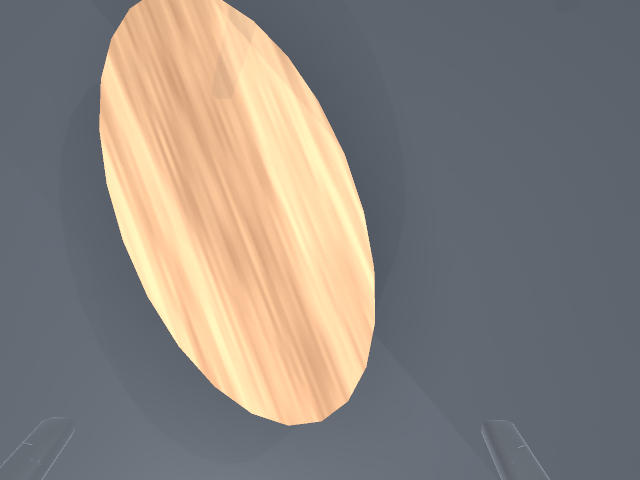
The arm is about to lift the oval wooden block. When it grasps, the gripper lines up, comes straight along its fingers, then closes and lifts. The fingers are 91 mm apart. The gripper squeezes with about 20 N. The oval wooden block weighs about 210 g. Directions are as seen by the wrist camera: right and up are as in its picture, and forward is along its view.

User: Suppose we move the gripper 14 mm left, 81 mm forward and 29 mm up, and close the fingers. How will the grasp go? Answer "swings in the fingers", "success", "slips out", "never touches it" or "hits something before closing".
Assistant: success

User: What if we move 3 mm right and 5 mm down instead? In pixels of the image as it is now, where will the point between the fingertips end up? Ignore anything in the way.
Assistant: [291, 450]

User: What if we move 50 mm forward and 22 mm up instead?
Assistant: [290, 301]

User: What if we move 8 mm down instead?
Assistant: [277, 463]

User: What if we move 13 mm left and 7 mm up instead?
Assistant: [217, 396]
